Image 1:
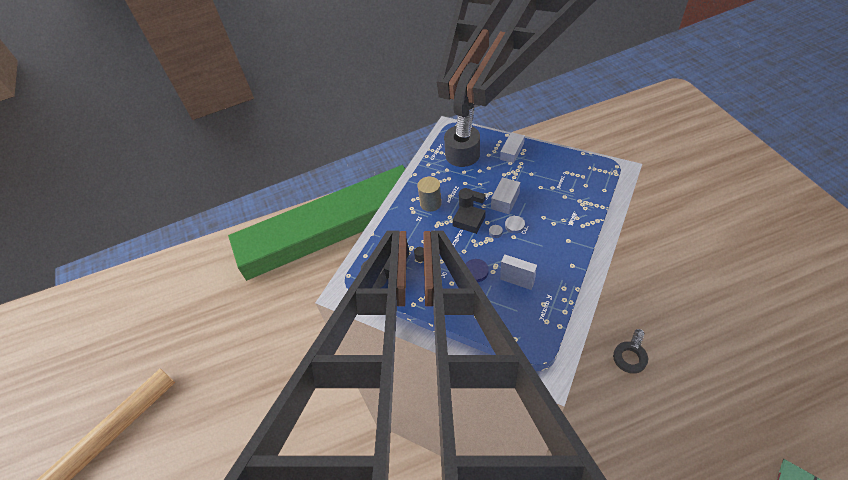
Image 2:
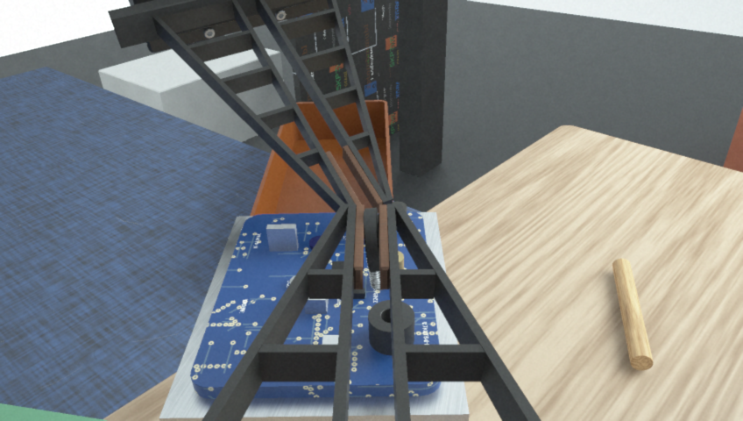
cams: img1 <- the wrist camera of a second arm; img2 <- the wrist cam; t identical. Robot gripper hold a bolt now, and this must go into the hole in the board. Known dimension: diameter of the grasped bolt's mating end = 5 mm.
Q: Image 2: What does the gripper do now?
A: Swing the bolt's upper end 5° right and 7° away from the camera, pivoting on its bottom. Shift the bolt 3 mm right and 5 mm toward the camera. Then push it straight in.
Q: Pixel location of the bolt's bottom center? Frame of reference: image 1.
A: (463, 133)
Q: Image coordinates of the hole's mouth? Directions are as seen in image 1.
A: (462, 136)
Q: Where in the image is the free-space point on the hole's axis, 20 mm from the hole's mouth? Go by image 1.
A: (460, 87)
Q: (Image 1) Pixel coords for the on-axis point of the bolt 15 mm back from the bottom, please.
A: (468, 92)
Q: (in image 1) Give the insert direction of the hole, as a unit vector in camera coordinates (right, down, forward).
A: [0.10, 0.61, 0.79]
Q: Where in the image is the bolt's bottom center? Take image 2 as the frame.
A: (380, 284)
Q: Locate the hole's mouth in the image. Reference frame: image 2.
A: (391, 315)
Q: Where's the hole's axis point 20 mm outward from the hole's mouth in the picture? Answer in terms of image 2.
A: (390, 253)
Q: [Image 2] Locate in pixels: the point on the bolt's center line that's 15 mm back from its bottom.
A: (373, 241)
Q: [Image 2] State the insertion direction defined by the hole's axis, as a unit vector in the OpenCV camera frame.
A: [0.03, 0.85, 0.53]
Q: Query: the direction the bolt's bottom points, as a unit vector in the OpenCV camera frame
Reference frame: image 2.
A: [0.12, 0.77, 0.62]
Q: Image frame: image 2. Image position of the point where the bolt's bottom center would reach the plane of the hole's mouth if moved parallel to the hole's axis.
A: (380, 302)
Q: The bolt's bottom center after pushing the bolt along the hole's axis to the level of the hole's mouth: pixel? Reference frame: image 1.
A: (463, 148)
